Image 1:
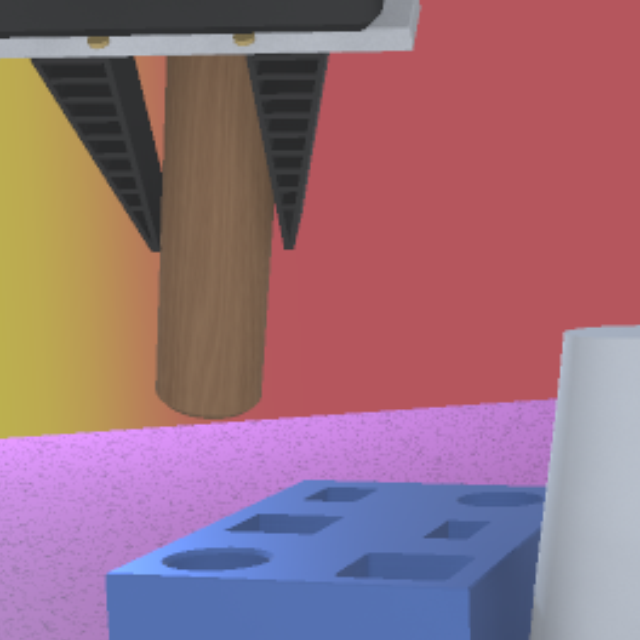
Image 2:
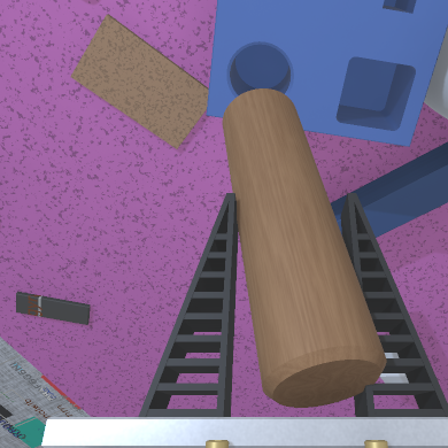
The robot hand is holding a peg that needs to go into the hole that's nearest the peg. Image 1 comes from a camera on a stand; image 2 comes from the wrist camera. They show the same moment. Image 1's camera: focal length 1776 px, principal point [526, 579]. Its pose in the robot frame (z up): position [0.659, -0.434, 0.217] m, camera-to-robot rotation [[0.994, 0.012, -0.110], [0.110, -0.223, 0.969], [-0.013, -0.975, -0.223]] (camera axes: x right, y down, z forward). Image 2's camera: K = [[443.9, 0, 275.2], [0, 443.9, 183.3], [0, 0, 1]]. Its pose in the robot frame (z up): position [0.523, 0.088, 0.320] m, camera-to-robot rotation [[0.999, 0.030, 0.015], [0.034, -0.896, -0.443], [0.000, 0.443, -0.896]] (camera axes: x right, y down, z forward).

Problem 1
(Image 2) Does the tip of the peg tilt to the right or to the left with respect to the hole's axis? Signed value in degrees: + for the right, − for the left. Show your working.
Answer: Tip at [259, 118]
50 mm back along its center line: [284, 215]
If it were straight, that would be at [253, 173]
The difference has a component of 30.2 px to the right
At about 3.46 px/mm, that's 30.2 / 3.46 = 8.7 mm
Its back end leans asin(8.7 / 50) = 10° that way, so its tip points to the left
Answer: -10

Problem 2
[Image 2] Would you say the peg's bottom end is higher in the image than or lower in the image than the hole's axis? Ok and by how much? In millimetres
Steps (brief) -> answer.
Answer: Tip at [259, 118], hole at [260, 76]
Gap along the axis ≈ 45.8 mm
Pushed straight in, it lands at [262, 88]
Its miss has a component of 11.4 px toward the bottom of the picture
Scale that way ≈ 2.13 px/mm
Offset = 11.4 / 2.13 = 5.4 mm
Answer: 5.4 mm lower

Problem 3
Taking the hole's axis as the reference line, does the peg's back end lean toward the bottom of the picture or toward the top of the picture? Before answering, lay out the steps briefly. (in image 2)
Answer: Tip at [259, 118]
50 mm back along its center line: [284, 215]
If it were straight, that would be at [253, 173]
The difference has a component of 46.9 px toward the bottom of the picture
At about 3.06 px/mm, that's 46.9 / 3.06 = 15.3 mm
Its back end leans asin(15.3 / 50) = 18° that way, so its tip points toward the top of the picture
Answer: down
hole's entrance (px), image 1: [218, 558]
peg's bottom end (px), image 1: [208, 398]
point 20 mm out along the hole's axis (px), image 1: [214, 488]
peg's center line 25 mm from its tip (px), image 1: [212, 313]
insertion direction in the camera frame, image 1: [0.01, 0.97, 0.22]
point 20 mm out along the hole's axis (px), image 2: [258, 87]
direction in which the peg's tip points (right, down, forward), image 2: [-0.17, -0.69, 0.70]
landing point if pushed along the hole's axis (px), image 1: [217, 562]

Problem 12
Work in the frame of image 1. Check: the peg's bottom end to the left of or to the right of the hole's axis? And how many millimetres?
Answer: 0.4 mm left

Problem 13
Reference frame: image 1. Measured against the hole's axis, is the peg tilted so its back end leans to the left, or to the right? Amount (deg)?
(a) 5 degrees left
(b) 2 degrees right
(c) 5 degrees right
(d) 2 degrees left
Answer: c
